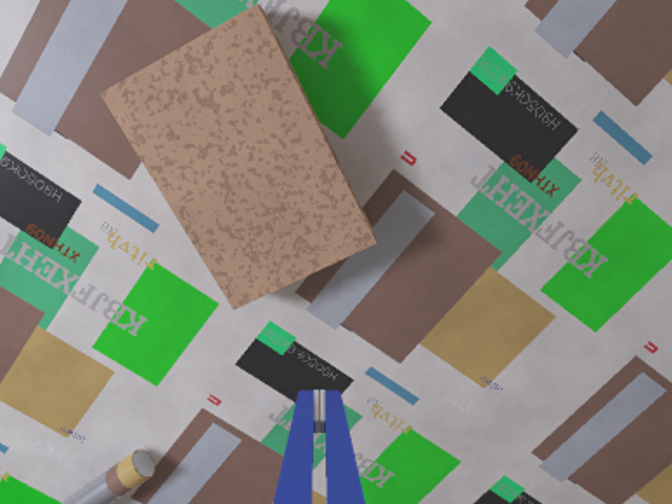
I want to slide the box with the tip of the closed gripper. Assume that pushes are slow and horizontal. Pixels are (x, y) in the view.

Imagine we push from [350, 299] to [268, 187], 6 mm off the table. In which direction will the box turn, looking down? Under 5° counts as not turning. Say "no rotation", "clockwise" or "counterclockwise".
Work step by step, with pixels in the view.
In the view, it goes mostly up.
The center of mass is at [248, 166].
The push's line passes through the center of mass.
Pushing up, through the center of mass, slides it with almost no turn.
Answer: no rotation
